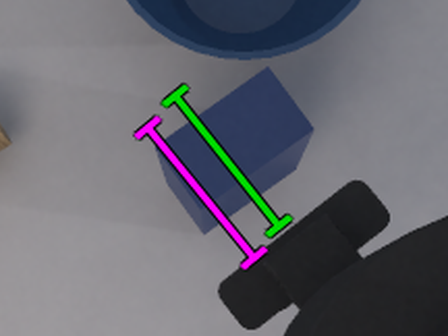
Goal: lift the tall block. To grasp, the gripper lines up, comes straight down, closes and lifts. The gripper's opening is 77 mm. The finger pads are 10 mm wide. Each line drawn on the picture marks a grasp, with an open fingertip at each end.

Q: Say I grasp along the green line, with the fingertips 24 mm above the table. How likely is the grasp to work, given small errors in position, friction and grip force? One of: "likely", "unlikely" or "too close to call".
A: likely
